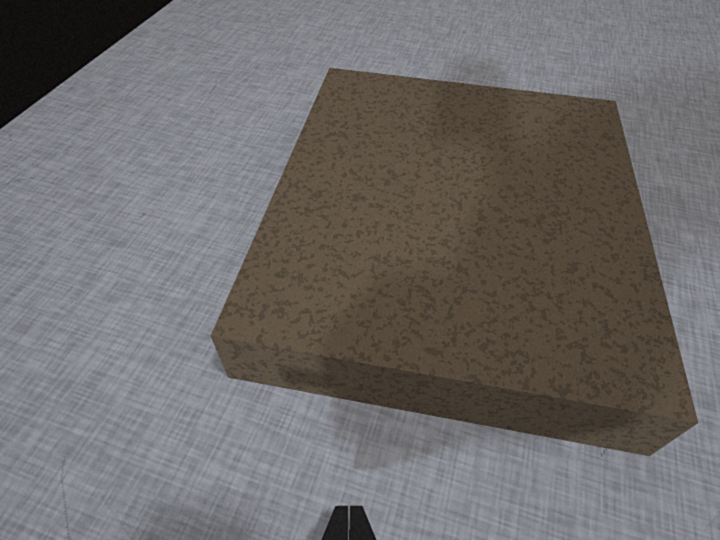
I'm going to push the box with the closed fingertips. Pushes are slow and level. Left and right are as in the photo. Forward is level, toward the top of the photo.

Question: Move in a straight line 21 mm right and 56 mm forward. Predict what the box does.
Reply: It slides along with almost no turn.

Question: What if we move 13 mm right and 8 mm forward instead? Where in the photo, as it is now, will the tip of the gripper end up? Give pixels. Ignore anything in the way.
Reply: [394, 481]

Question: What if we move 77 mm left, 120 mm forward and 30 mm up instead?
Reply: [148, 143]

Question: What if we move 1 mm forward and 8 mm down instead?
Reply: [348, 516]

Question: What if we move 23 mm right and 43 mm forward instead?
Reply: [421, 368]
